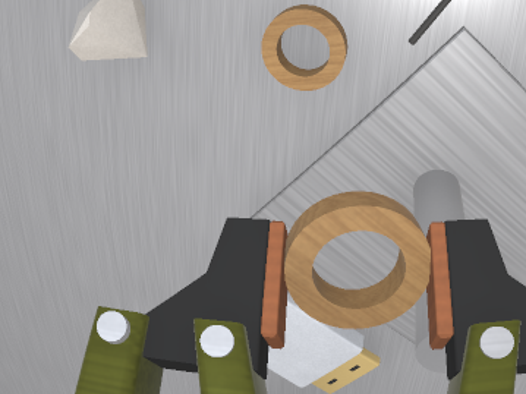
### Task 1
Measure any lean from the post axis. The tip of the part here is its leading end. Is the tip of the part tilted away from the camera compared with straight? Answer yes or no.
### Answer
yes

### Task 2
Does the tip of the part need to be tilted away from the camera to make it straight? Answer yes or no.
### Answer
no

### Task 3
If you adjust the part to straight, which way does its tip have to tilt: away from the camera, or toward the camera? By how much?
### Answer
Toward the camera, 9 degrees

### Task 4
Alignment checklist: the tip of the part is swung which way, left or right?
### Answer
left

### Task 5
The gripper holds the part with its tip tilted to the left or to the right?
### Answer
The tip is tilted to the left.

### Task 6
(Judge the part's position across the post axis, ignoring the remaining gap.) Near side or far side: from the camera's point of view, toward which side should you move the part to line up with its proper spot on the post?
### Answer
Far side

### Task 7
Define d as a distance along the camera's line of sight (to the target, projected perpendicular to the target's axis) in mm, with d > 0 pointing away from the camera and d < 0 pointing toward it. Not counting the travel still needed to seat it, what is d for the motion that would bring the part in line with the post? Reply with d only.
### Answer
28.8

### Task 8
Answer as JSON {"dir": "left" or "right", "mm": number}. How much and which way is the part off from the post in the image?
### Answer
{"dir": "left", "mm": 16.2}

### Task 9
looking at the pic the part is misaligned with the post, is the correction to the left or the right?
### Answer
to the right
